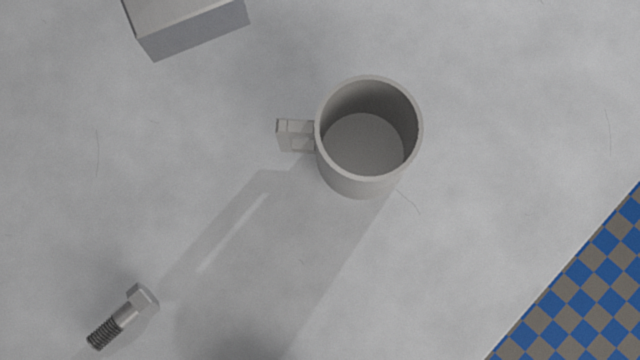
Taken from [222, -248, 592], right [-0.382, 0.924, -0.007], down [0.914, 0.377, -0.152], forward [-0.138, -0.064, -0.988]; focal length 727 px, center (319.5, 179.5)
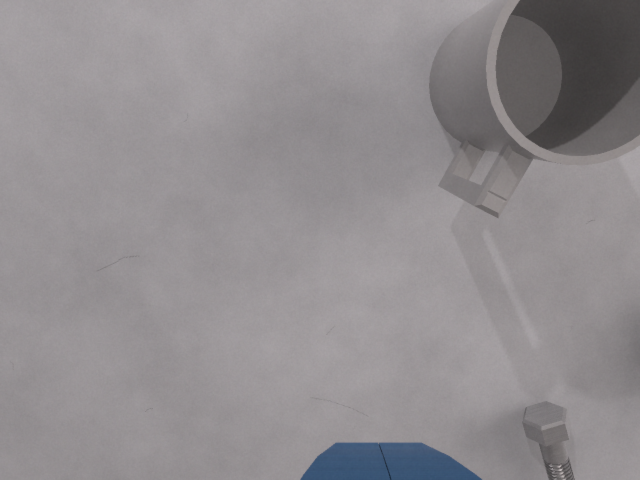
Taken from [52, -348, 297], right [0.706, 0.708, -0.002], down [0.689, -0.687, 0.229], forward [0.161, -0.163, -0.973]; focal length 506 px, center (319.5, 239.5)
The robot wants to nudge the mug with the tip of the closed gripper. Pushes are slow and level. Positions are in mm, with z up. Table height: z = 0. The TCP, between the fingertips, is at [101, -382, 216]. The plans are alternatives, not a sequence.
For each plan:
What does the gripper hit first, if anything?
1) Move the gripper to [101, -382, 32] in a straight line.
Nothing
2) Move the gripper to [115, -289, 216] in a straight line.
Nothing
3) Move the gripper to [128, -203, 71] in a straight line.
The mug
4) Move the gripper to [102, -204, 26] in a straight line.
The mug
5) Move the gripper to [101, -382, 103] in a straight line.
Nothing
